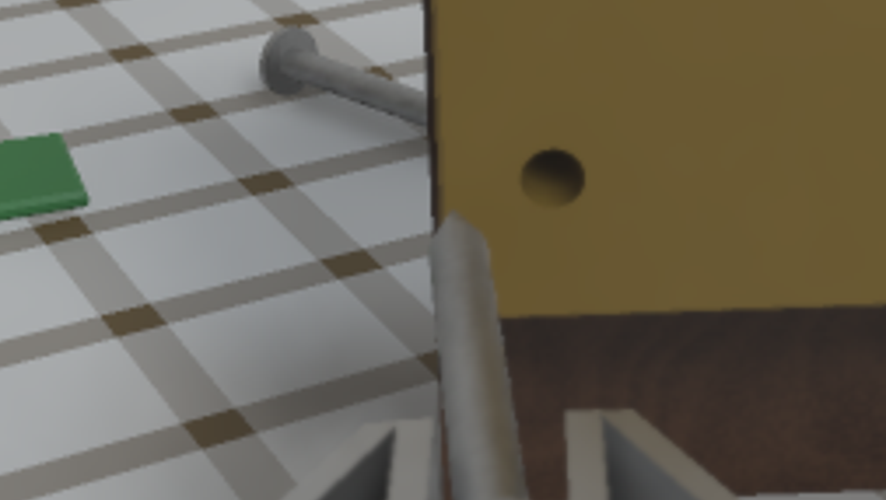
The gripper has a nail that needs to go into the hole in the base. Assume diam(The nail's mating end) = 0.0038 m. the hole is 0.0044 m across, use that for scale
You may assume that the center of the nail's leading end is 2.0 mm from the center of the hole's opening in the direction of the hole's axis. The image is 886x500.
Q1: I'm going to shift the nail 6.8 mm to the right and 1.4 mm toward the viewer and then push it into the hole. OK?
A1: Not yet. Tilt the nail's rear end 3° to the left, pivoting on its tip. Then make that move, and slide it straight in.
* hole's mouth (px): (552, 178)
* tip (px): (453, 214)
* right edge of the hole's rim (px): (585, 177)
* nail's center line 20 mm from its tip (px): (472, 357)
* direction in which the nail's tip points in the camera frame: [-0.14, -0.38, 0.92]
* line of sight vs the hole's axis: 25°
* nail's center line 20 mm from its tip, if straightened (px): (451, 365)
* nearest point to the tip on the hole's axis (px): (553, 191)
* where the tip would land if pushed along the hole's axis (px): (453, 201)
